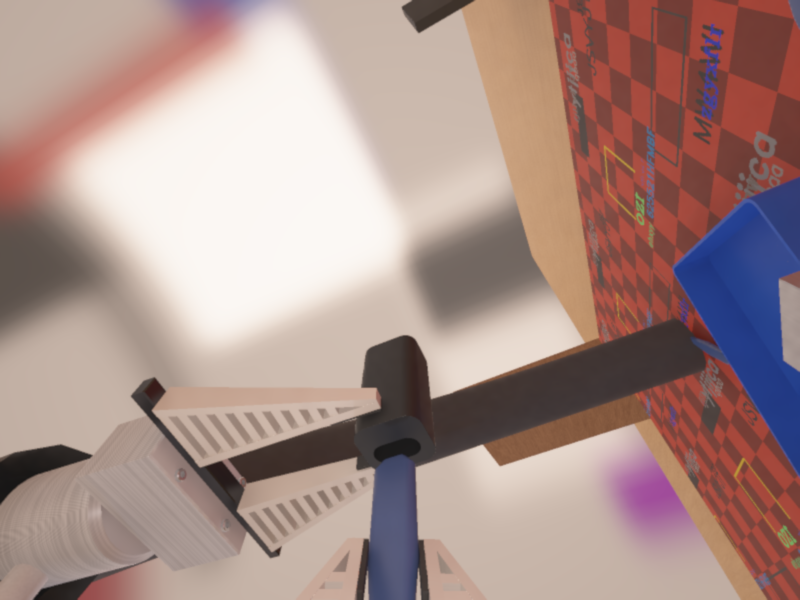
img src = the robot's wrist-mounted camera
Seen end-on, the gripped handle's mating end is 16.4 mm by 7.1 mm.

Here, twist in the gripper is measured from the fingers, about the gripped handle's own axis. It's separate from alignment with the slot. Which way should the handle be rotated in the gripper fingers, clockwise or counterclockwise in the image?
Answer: Clockwise
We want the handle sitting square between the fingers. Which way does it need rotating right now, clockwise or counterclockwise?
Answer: It needs rotating clockwise, by 25°.
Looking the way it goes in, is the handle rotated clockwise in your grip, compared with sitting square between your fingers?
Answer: No
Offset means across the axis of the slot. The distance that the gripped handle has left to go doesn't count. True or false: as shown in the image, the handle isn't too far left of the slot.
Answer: False
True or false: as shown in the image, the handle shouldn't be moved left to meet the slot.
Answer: True
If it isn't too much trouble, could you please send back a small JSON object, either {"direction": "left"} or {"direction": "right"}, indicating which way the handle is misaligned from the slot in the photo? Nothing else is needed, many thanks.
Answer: {"direction": "left"}
